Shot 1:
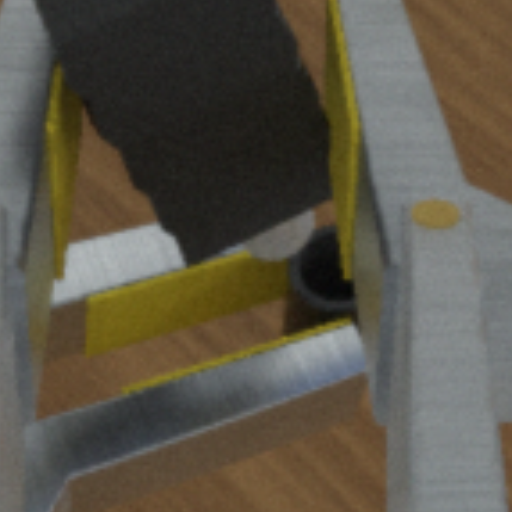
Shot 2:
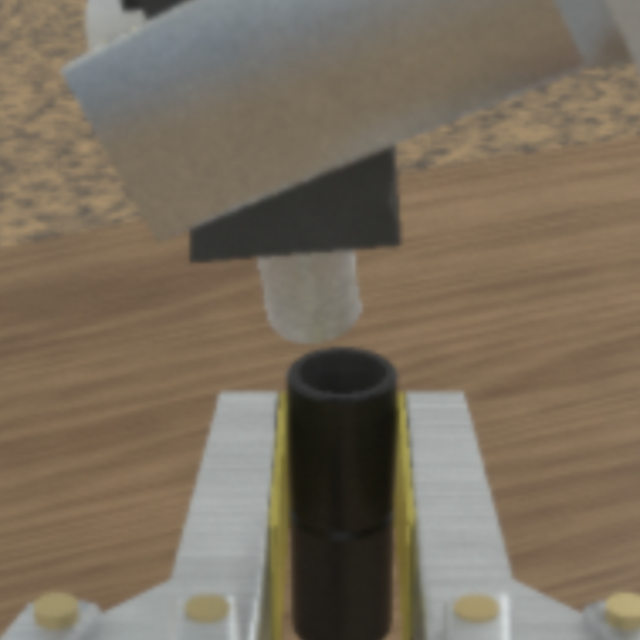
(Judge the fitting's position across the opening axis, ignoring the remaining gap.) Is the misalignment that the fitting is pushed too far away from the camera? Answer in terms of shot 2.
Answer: No

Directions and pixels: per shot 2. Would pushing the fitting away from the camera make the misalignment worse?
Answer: No

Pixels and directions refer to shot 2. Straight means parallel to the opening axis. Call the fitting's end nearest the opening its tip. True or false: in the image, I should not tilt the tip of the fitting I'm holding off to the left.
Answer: False

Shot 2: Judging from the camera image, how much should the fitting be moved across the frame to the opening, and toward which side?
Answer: 3.4 mm toward the right

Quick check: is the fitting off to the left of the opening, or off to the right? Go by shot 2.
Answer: It's off to the left.

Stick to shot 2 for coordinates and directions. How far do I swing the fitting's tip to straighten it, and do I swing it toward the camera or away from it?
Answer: 14.6°, toward the camera
